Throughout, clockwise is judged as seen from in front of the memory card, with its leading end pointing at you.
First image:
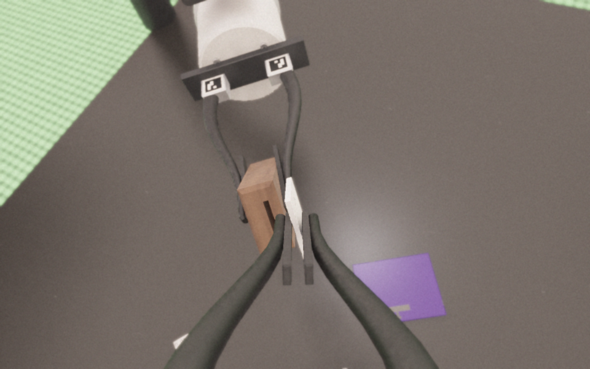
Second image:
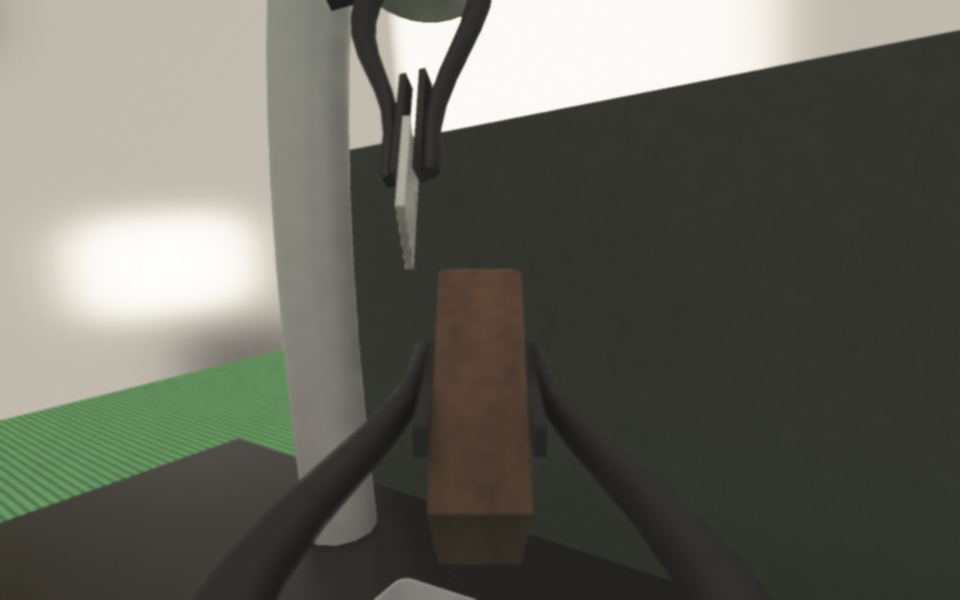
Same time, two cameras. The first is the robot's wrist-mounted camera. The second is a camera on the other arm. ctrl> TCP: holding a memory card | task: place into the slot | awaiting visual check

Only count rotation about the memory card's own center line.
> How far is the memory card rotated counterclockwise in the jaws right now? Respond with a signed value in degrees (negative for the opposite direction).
-16
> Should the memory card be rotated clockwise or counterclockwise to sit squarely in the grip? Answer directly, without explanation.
Counterclockwise
